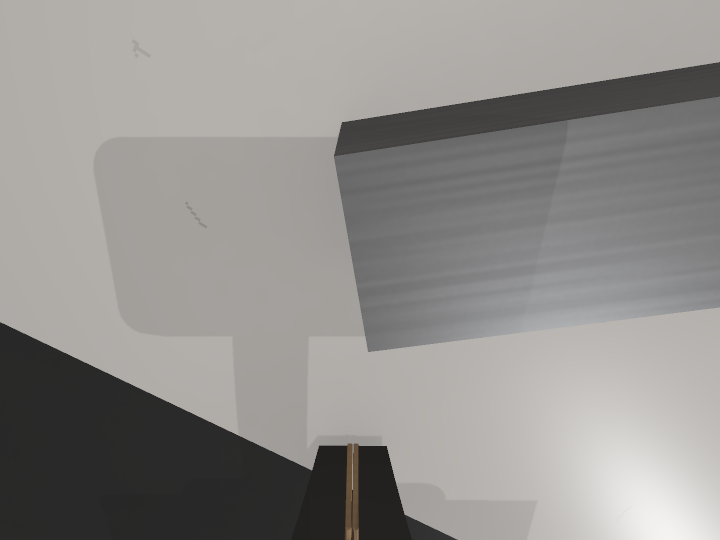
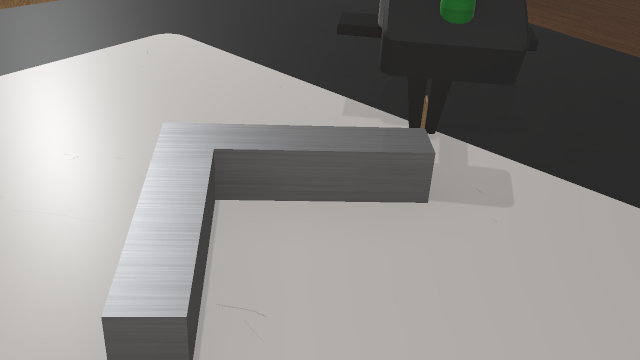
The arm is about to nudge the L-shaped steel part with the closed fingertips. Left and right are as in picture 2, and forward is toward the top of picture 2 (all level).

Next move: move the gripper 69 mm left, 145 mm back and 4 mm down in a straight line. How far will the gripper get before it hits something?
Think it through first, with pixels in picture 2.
Path of the gripper's tip: (421, 130) to (299, 286)
Height above the table: 5 mm to 1 mm
After 43 mm, a finger hits the L-shaped steel part at (422, 128).
Answer: About 43 mm
